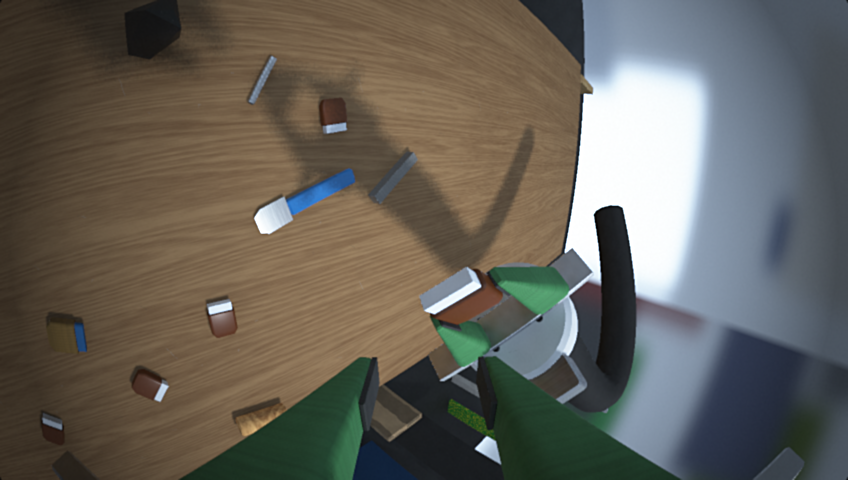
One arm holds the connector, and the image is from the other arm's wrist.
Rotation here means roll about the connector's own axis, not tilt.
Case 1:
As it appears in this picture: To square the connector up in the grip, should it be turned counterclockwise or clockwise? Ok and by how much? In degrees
Counterclockwise, 7°

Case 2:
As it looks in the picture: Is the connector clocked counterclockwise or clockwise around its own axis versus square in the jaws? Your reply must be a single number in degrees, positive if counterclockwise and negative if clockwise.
-7

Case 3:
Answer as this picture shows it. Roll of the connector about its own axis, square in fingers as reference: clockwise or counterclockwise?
Clockwise

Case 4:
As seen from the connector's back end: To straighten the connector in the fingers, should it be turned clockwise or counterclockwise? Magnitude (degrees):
Clockwise, 7°
